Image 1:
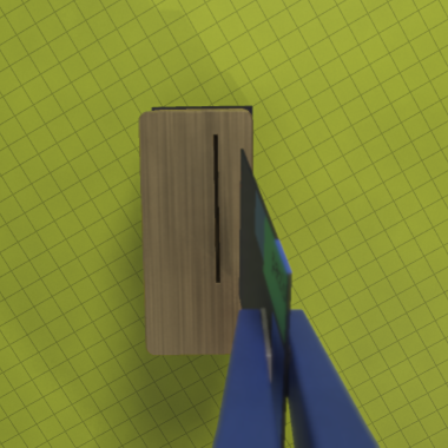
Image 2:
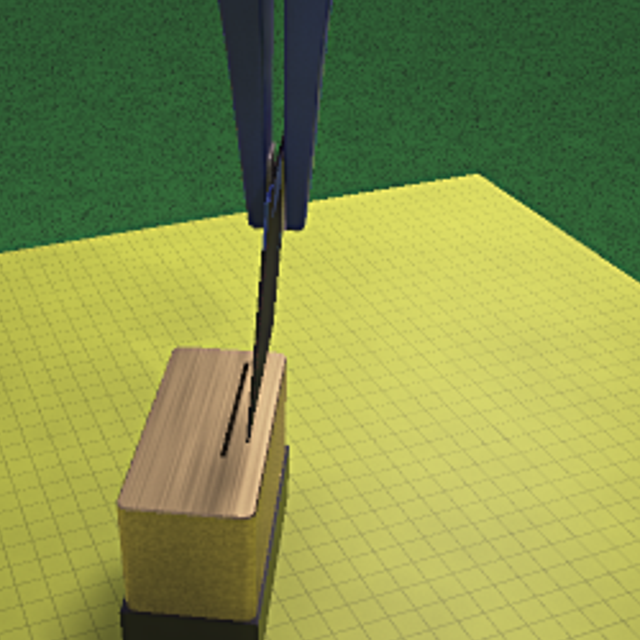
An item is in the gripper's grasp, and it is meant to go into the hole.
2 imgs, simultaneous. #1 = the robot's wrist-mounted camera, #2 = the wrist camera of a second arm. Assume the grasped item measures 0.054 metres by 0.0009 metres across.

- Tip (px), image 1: (240, 224)
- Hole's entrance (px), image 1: (216, 209)
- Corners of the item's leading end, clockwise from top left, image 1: (240, 152), (243, 152), (241, 291), (238, 291)
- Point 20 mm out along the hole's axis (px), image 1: (215, 221)
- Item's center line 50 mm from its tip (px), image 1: (260, 301)
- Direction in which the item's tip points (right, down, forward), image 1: [-0.09, -0.29, 0.95]
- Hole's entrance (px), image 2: (235, 406)
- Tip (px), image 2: (260, 381)
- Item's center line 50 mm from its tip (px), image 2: (271, 254)
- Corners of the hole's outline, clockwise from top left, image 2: (244, 363), (248, 364), (225, 455), (220, 455)
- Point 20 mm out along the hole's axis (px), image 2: (234, 354)
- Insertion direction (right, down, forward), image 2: [0.00, 0.81, 0.59]
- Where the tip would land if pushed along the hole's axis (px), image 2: (260, 413)
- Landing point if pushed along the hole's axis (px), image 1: (240, 217)
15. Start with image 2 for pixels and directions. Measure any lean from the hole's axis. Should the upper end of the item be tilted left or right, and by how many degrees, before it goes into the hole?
Left, 3 degrees
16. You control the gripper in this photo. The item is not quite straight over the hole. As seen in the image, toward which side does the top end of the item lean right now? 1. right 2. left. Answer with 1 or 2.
1
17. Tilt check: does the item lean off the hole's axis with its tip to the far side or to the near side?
Far side
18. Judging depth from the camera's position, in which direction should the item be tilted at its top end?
Away from the camera's position
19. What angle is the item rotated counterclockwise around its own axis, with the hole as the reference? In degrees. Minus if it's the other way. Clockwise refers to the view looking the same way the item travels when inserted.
-1
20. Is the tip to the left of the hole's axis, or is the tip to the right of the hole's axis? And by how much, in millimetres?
Right, 8.1 mm
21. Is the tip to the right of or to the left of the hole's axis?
Right
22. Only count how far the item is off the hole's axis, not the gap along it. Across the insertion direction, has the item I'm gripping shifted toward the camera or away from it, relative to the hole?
It has shifted toward the camera.
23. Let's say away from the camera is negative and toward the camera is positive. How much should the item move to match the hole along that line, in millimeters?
-4.0 mm
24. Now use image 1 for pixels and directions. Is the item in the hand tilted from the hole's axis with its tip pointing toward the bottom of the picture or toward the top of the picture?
Up
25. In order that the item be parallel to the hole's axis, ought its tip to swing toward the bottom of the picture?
Yes
